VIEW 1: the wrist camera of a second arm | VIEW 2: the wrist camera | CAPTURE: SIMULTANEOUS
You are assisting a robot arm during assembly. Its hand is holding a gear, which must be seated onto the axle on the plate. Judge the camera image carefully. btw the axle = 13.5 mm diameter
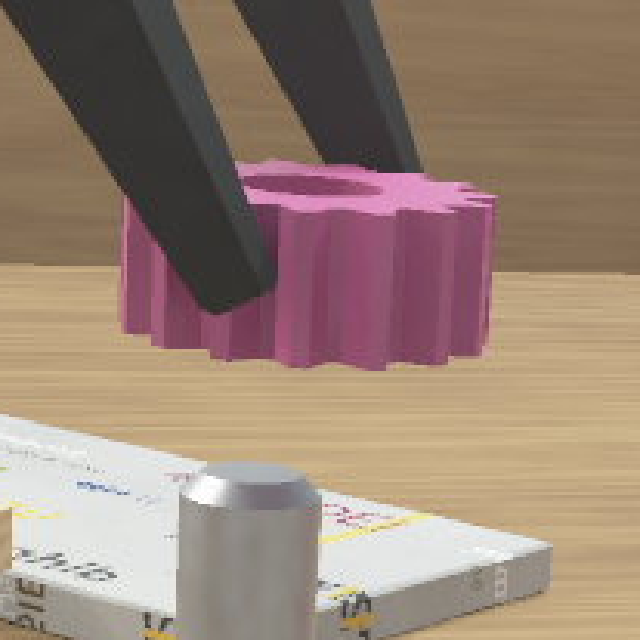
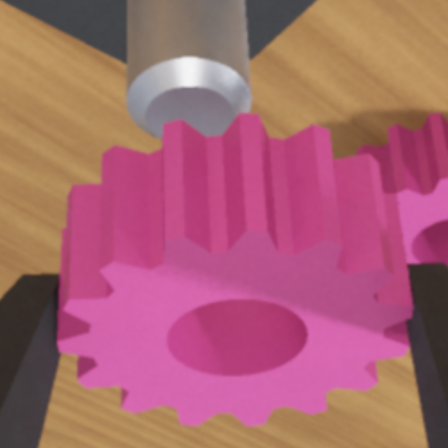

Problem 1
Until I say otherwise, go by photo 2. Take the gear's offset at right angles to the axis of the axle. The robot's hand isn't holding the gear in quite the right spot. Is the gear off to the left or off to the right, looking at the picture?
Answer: It's off to the right.
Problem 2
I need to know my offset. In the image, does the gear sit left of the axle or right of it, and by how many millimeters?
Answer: Right of it, 3.9 mm
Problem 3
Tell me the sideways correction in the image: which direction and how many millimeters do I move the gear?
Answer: Left, 3.9 mm
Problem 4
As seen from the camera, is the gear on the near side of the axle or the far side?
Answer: far
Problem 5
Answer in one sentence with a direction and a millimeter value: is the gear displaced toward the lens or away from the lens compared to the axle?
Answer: It is displaced 2.9 mm away from the lens.
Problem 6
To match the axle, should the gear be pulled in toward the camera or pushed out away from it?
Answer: Pulled in
